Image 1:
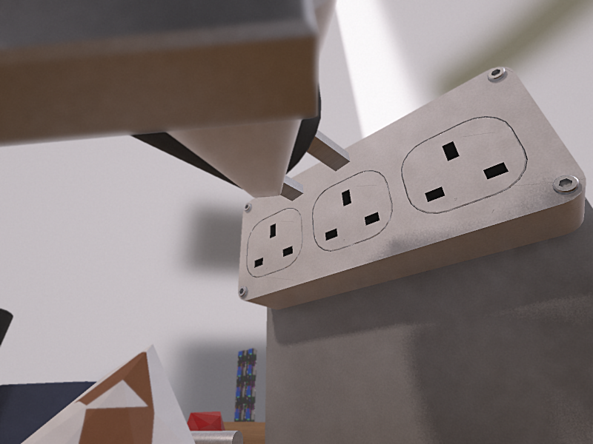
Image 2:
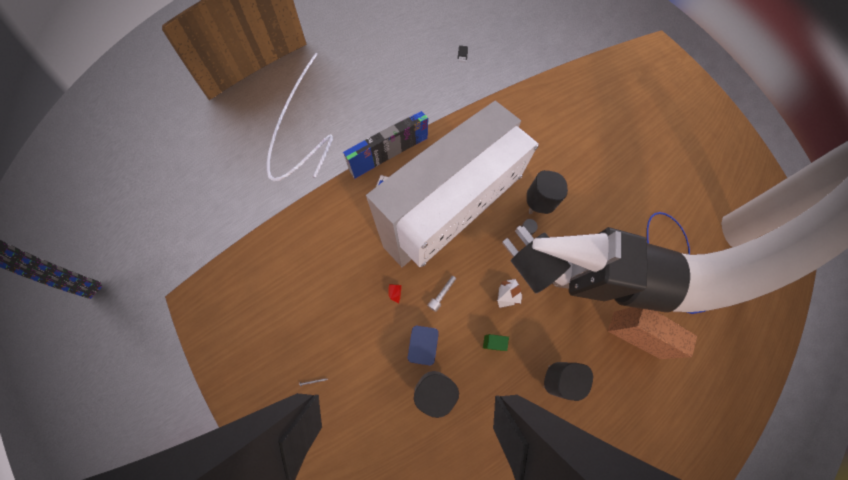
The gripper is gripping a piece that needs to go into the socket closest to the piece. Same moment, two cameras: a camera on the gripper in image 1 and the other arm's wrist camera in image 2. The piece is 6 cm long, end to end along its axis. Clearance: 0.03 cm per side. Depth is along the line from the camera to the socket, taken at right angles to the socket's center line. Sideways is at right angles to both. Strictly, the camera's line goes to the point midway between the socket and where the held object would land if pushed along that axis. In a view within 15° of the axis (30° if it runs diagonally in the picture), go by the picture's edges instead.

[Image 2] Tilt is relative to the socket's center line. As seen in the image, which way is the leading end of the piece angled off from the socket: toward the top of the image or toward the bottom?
top
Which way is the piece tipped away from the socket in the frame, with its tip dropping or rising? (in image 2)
rising
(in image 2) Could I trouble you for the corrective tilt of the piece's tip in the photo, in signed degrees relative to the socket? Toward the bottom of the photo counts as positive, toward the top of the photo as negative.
+7°
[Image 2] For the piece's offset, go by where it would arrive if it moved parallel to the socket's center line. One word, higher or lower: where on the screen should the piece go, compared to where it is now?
lower
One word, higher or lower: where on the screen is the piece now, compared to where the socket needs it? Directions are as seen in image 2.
higher
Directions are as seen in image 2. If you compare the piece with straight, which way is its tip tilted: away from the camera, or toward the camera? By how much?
Away from the camera, 4 degrees
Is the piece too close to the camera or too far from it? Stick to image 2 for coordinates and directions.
Too far
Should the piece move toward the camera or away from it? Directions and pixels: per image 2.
toward
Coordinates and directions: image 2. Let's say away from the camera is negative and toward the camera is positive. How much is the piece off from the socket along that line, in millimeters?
-6 mm
